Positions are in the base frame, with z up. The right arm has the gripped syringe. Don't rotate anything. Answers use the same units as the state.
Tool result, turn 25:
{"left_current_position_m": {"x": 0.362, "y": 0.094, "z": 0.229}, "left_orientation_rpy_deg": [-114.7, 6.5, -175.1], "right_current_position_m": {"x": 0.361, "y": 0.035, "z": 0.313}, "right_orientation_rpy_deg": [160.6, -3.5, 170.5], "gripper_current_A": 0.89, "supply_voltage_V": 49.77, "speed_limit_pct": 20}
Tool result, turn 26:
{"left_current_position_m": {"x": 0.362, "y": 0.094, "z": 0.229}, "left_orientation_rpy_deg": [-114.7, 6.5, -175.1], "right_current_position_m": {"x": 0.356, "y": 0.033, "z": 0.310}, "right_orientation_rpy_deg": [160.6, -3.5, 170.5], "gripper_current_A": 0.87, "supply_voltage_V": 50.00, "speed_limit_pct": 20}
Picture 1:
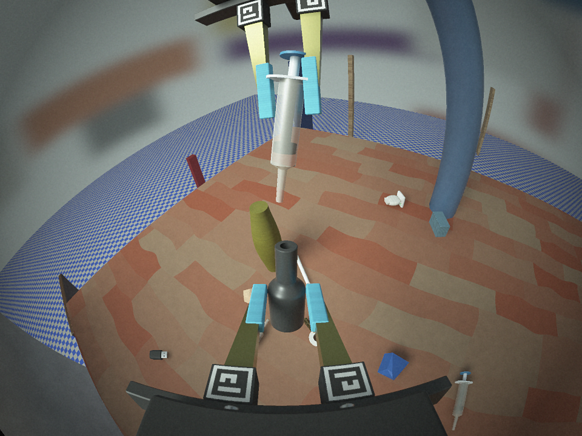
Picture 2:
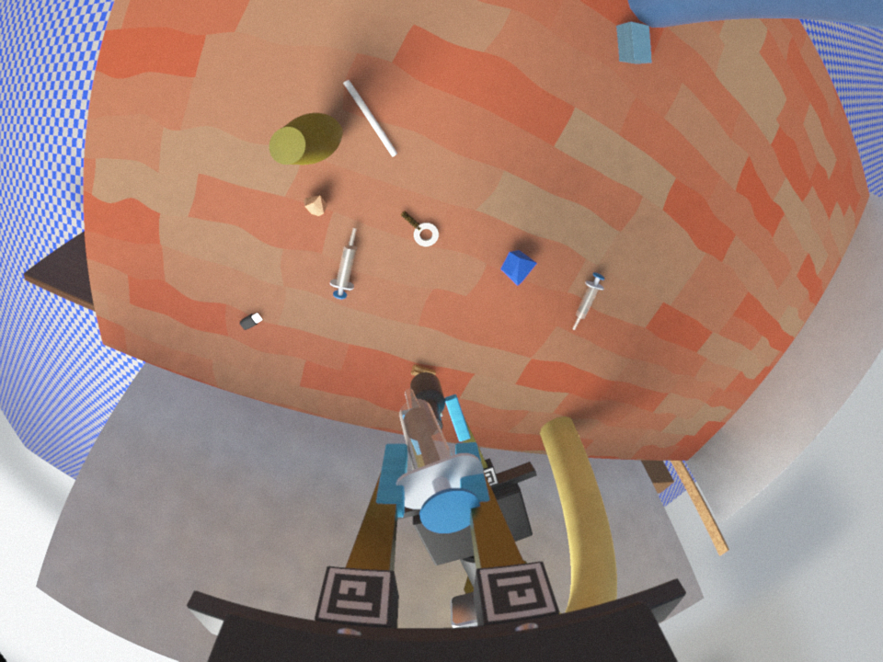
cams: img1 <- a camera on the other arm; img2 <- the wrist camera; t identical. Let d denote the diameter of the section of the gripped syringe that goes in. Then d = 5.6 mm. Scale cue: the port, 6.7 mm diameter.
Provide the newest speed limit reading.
20%
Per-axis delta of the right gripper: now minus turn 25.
{"x": -0.005, "y": -0.002, "z": -0.003}
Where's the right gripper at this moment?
{"x": 0.356, "y": 0.033, "z": 0.310}
